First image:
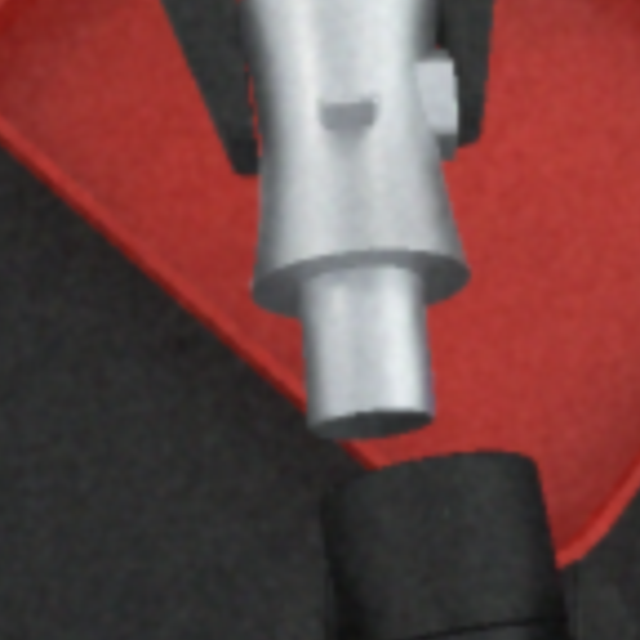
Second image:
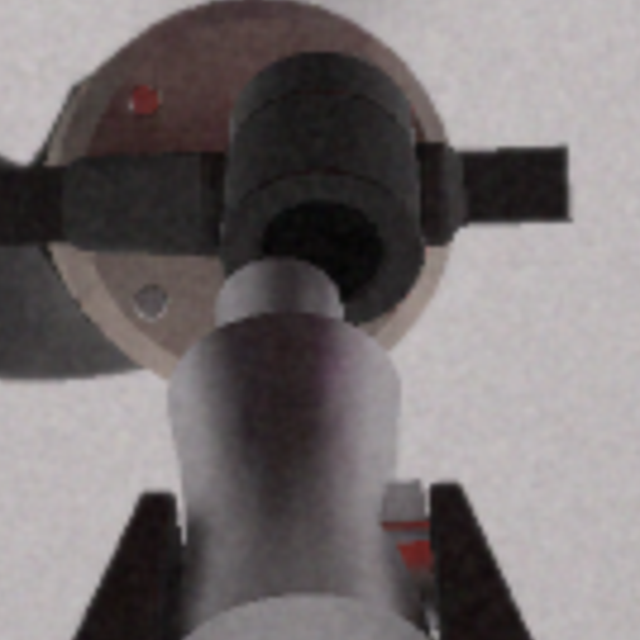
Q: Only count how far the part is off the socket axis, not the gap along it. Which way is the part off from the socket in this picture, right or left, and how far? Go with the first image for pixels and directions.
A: Left, 4.4 mm

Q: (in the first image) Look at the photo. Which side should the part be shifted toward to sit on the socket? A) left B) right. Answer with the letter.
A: B

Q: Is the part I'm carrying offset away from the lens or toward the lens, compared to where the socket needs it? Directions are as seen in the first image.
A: It's offset toward the lens.

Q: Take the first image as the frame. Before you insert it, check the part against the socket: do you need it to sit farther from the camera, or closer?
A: Farther

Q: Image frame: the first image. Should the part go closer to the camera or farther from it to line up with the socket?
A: Farther

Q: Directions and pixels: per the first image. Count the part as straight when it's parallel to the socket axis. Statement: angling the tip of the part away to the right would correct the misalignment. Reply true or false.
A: true
